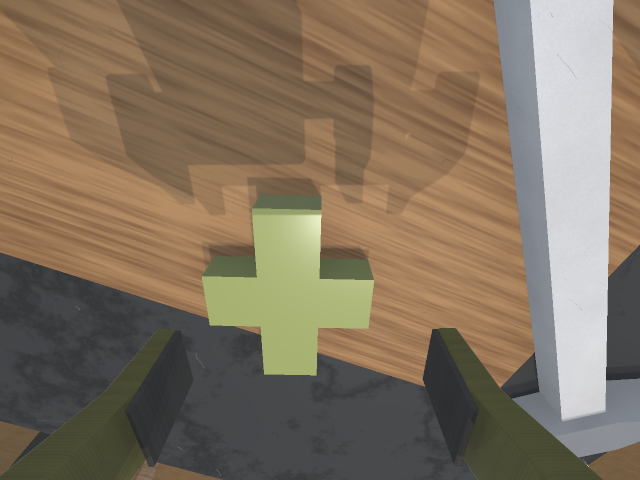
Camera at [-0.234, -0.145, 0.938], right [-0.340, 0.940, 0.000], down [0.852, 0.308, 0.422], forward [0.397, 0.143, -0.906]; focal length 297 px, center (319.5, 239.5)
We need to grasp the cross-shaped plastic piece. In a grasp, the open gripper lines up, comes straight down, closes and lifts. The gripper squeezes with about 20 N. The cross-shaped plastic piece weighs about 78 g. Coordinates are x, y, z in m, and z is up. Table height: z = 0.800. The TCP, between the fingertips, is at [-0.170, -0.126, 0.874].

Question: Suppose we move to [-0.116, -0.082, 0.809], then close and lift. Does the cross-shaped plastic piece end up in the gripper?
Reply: No.
